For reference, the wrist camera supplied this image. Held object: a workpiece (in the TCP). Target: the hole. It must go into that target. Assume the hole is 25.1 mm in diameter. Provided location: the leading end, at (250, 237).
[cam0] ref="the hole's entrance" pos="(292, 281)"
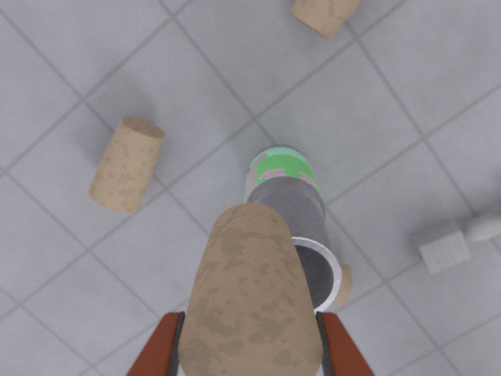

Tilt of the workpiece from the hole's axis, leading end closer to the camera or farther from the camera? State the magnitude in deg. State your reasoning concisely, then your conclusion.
If it were straight, the workpiece would be seen about 28° from end-on
It's seen about 32° from end-on
Its tail end leans 32 - 28 = 4° farther from the camera, so its leading end points closer to the camera
Answer: closer, 4°
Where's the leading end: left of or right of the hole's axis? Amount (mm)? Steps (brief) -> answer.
Leading end at (250, 237), hole at (292, 281)
Gap along the axis ≈ 10.2 mm
Pushed straight in, it lands at (251, 220)
Its miss has a component of 38.0 px left
Scale that way ≈ 3.39 px/mm
Offset = 38.0 / 3.39 = 11.2 mm
Answer: left, 11.2 mm
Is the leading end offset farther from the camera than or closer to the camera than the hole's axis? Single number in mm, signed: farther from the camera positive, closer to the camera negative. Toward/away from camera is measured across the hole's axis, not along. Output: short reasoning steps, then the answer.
Leading end at (250, 237), hole at (292, 281)
Gap along the axis ≈ 10.2 mm
Pushed straight in, it lands at (251, 220)
Its miss has a component of 62.2 px closer to the camera
Scale that way ≈ 2.97 px/mm
Offset = 62.2 / 2.97 = 20.9 mm
Answer: -20.9
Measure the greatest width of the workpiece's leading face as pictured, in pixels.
78 px
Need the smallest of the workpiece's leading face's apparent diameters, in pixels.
67 px
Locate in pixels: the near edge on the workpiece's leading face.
(247, 202)
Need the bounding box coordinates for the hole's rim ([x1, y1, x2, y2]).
[251, 245, 333, 315]
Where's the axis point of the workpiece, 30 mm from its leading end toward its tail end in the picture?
(250, 317)
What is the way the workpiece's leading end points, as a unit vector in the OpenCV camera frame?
[0.00, -0.42, 0.91]
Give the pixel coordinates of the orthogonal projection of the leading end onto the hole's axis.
(295, 302)
